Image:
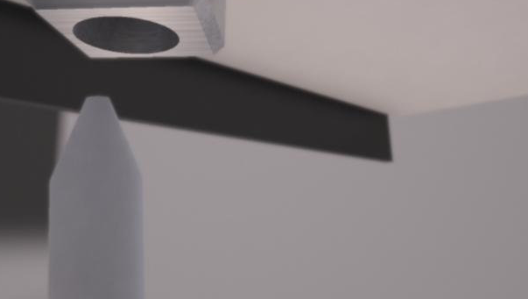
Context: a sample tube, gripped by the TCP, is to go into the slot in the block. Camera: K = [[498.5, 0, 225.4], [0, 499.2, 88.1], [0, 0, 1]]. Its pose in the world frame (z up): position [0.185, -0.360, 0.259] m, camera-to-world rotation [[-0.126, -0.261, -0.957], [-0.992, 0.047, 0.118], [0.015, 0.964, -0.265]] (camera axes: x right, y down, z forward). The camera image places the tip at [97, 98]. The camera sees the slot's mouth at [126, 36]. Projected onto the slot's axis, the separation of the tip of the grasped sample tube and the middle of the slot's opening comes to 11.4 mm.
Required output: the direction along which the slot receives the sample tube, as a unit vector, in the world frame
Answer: [0.00, -0.04, -1.00]

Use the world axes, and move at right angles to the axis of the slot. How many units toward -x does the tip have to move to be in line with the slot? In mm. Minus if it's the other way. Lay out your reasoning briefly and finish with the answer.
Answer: Move to the right ≈ 4.2 mm, along [-0.36, -0.93, 0.04]
Move further from the camera ≈ -1.9 mm, along [-0.93, 0.36, -0.02]
x: 4.2 × -0.36 + -1.9 × -0.93 = 0.3 mm
Answer: -0.3

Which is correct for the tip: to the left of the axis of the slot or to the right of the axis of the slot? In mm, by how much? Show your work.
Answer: Tip at [97, 98], slot at [126, 36]
Gap along the axis ≈ 11.4 mm
Pushed straight in, it lands at [103, 38]
Its miss has a component of 23.4 px to the left
Scale that way ≈ 5.59 px/mm
Offset = 23.4 / 5.59 = 4.2 mm
Answer: 4.2 mm left

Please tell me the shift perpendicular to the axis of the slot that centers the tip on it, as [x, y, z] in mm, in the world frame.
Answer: [0.3, -4.6, 0.2]

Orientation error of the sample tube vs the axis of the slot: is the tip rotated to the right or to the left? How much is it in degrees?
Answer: 5° left

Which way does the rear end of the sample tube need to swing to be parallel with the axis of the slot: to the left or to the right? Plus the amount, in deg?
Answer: 5° left

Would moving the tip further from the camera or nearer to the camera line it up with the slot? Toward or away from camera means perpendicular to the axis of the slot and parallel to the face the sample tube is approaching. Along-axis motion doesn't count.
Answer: nearer

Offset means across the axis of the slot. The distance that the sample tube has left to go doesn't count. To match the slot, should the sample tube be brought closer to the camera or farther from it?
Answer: Closer

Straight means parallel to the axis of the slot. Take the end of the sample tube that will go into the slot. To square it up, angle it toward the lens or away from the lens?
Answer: Away from the lens

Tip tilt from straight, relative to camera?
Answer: 3° toward the camera.

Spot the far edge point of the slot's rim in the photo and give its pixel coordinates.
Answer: [124, 53]

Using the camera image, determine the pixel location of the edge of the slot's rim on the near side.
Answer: [130, 17]

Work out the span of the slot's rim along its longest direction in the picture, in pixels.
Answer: 107

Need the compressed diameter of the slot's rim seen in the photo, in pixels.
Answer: 36

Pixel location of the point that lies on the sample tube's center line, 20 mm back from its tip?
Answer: [97, 213]

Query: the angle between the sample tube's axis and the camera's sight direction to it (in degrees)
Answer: 80

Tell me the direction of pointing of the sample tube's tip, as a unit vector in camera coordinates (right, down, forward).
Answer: [-0.05, -0.98, 0.18]

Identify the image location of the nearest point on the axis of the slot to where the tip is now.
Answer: [122, 97]

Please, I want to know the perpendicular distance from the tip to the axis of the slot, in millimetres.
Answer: 4.6
